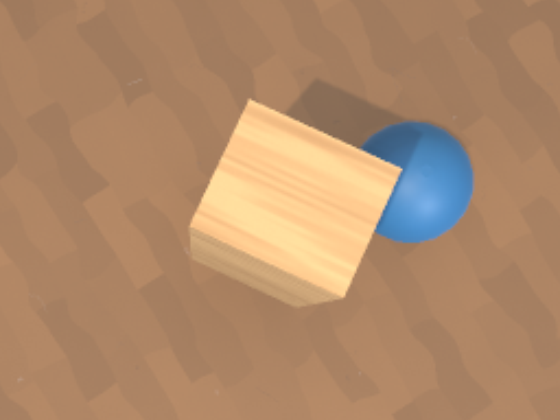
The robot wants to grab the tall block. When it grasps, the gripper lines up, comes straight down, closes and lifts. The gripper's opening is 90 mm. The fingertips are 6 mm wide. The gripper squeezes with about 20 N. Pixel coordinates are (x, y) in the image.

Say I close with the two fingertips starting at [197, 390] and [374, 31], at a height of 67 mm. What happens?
It's held firmly, and lifts cleanly.
